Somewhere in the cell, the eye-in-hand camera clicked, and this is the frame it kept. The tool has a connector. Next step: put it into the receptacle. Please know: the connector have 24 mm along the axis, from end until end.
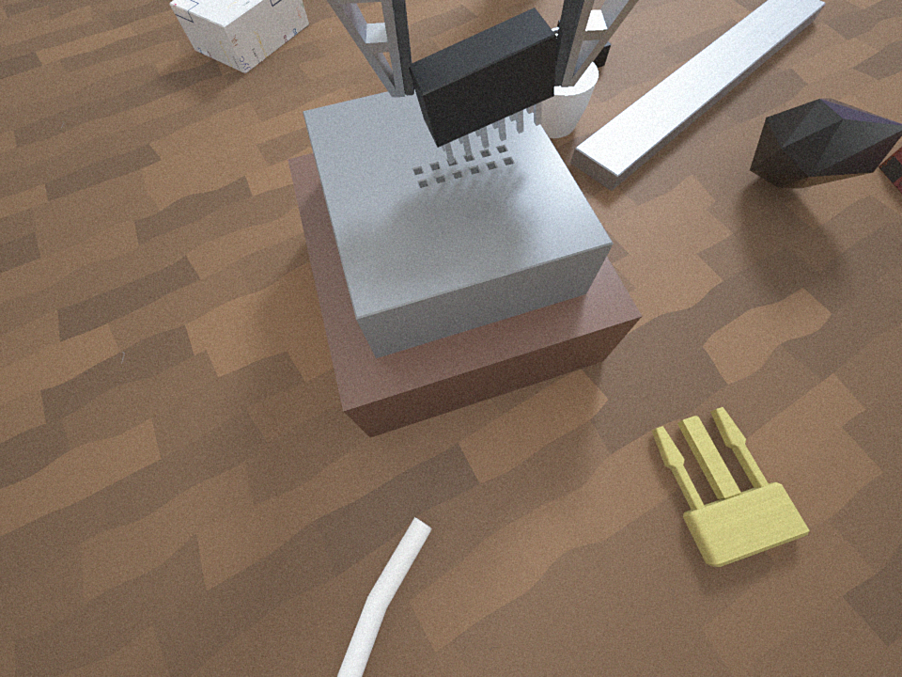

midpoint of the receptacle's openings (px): (463, 165)
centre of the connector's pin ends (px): (490, 136)
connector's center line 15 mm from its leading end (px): (484, 86)
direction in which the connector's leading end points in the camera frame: [0.19, 0.35, 0.92]
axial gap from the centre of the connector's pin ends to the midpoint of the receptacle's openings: 0.0057 m
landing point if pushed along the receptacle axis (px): (489, 153)
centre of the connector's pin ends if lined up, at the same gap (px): (463, 148)
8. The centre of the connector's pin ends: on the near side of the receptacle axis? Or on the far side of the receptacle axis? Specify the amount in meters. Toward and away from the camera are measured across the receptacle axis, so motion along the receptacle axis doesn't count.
0.0051 m to the far side
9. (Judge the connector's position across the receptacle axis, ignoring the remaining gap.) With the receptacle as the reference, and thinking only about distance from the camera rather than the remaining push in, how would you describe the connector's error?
Further from the camera than the target
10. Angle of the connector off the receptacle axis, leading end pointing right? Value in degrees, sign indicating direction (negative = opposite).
10
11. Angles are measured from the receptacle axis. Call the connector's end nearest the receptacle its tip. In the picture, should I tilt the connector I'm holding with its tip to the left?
Yes
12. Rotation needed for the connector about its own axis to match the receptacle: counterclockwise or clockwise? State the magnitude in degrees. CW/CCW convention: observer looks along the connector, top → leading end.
1 degree clockwise
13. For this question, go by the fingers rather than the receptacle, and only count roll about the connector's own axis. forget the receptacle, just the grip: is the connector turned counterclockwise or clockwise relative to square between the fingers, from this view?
counterclockwise
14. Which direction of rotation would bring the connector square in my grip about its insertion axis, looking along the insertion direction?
Clockwise
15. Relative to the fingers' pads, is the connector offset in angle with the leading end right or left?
right
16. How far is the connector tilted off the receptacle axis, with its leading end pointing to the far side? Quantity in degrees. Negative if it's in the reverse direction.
4
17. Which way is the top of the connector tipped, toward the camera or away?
toward
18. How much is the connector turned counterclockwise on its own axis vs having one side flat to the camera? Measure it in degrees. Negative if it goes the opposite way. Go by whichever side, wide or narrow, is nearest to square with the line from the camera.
16
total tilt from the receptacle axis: 11 degrees
